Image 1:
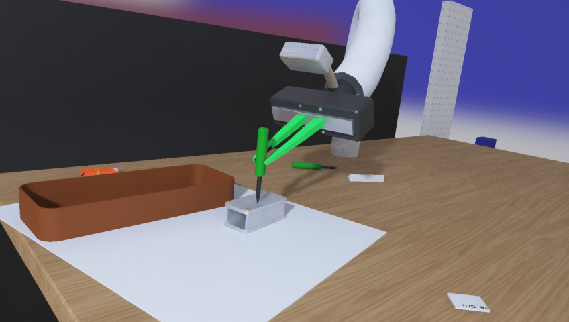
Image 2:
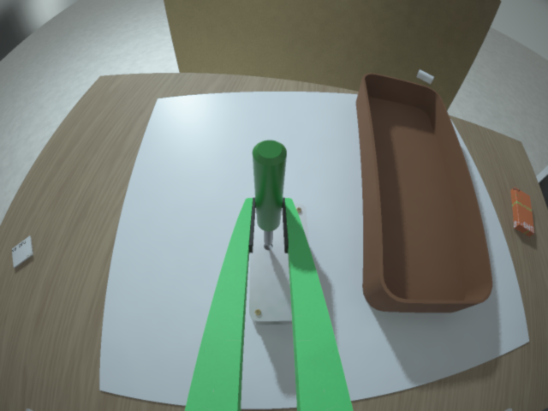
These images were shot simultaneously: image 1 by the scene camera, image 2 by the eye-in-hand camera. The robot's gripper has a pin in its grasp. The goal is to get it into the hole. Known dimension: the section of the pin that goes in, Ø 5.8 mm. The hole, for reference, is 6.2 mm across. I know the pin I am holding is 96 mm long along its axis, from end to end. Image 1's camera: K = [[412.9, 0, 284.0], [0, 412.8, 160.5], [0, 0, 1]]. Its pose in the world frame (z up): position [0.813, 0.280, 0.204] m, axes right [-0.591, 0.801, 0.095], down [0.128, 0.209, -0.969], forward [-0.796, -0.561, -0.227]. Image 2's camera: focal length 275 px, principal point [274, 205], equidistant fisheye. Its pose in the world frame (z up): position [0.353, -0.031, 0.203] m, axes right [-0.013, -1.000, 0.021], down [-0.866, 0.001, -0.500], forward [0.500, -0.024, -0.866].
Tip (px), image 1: [257, 202]
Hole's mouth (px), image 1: [257, 202]
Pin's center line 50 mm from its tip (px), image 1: [260, 164]
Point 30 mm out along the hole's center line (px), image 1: [259, 180]
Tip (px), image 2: [268, 245]
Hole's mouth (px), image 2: [268, 246]
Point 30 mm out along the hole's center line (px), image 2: [268, 227]
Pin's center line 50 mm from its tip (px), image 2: [268, 209]
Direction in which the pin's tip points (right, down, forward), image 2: [-0.02, 0.50, 0.87]
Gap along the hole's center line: 0.2 mm
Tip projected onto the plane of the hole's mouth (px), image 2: [268, 246]
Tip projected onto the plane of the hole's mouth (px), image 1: [257, 202]
